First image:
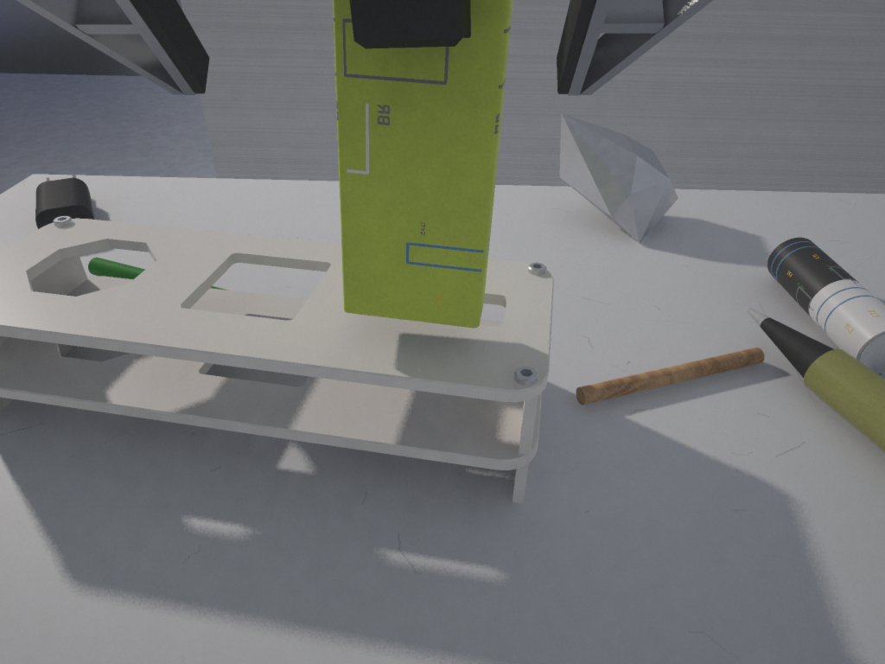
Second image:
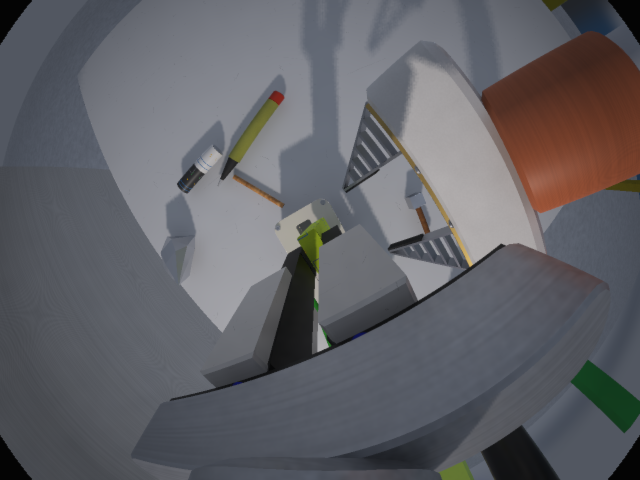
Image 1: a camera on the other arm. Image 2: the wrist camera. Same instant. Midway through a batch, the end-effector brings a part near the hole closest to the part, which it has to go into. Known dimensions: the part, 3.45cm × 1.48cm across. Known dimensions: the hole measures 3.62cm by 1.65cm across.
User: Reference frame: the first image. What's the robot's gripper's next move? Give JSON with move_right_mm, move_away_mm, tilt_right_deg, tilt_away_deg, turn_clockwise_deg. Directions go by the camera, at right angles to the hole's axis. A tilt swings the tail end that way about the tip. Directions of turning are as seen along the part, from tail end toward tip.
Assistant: {"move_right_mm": 7.3, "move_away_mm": 14.3, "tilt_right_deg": -2, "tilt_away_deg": -5, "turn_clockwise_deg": 1}
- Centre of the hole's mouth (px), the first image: (442, 303)
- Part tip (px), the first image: (415, 307)
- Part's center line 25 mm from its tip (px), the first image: (418, 214)
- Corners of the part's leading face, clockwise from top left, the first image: (358, 287), (484, 302), (478, 329), (342, 312)
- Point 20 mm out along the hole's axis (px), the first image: (443, 240)
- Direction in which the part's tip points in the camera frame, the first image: [-0.05, 0.86, 0.51]
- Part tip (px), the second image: (325, 235)
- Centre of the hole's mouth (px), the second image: (310, 237)
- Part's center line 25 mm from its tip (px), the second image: (324, 240)
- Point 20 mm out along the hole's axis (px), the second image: (309, 241)
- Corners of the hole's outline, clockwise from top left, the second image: (295, 226), (309, 218), (326, 248), (312, 256)
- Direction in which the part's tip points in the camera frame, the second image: [0.10, -0.20, 0.98]
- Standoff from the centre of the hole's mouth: 8.0 mm
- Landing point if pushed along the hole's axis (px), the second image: (325, 234)
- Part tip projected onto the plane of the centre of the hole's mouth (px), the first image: (415, 332)
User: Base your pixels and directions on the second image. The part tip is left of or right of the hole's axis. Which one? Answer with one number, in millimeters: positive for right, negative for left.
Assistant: 15.6
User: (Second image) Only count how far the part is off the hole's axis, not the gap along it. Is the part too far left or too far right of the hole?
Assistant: right
